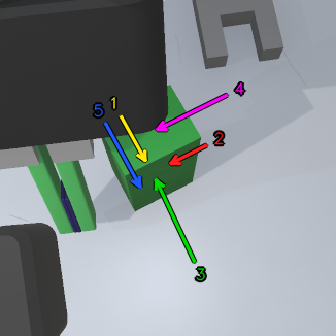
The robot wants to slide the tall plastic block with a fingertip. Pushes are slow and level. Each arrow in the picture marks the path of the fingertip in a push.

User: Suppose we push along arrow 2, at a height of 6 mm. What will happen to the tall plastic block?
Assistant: It slides along with almost no turn.
